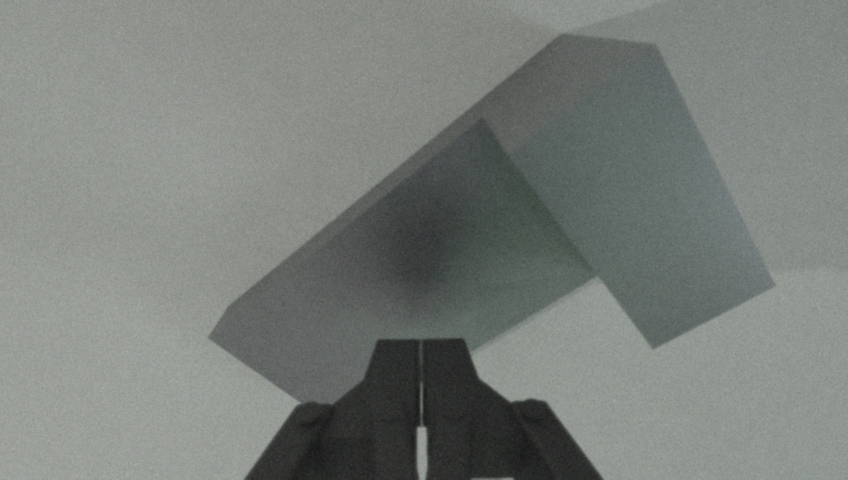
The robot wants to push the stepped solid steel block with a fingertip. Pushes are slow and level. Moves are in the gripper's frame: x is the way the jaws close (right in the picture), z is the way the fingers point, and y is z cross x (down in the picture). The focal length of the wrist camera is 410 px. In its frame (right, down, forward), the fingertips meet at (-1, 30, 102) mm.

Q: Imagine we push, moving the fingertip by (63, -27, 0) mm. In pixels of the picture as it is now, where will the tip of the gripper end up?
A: (707, 264)

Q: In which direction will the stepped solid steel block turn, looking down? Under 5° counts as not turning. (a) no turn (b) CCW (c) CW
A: b
